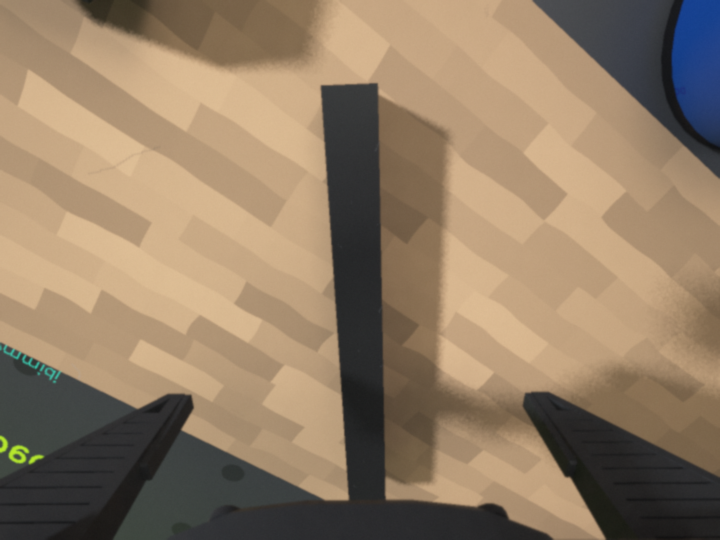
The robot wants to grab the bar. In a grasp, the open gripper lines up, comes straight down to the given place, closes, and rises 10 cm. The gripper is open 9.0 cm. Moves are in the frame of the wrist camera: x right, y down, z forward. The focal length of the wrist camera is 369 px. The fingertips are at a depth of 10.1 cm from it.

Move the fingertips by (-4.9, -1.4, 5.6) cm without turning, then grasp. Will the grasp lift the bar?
No.

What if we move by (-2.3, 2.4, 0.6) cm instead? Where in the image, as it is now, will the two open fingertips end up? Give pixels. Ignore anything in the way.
(121, 474) and (433, 472)

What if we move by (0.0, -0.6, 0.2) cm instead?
(196, 376) and (520, 375)
